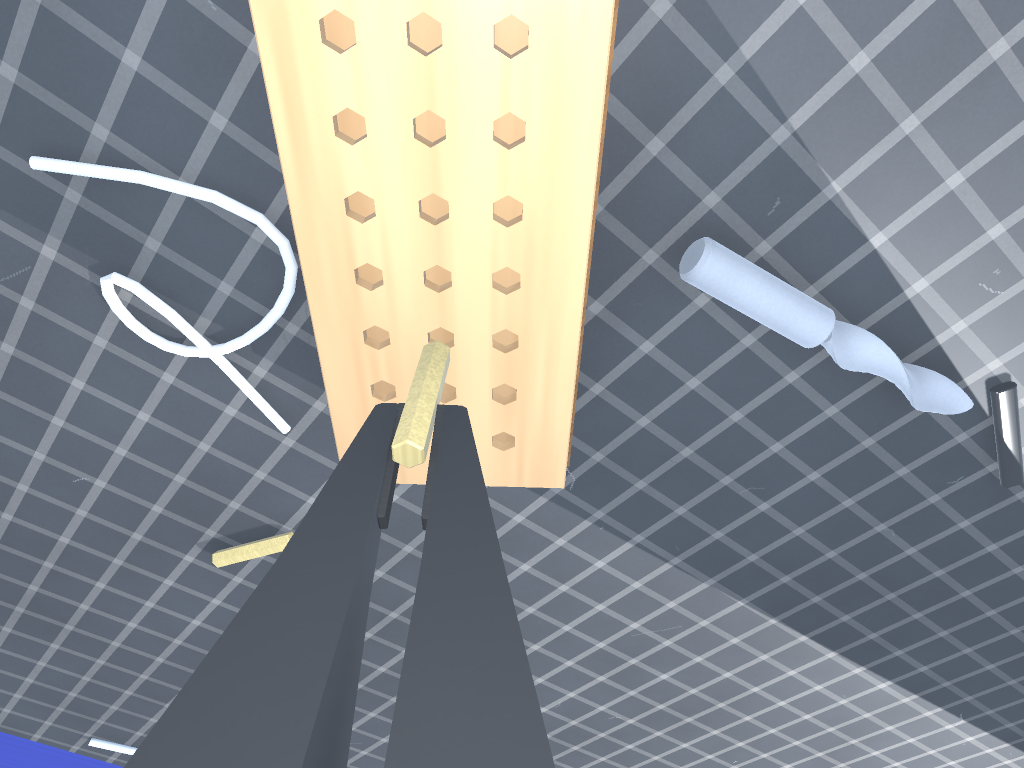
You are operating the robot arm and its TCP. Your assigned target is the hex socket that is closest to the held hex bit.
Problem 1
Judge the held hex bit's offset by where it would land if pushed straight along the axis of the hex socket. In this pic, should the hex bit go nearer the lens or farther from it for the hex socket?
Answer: Farther
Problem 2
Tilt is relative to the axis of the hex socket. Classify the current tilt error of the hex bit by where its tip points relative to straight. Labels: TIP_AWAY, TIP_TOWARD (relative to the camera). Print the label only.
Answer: TIP_AWAY
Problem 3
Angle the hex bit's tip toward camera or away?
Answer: toward
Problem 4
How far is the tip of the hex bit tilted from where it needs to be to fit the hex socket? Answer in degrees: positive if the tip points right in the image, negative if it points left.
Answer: +3°
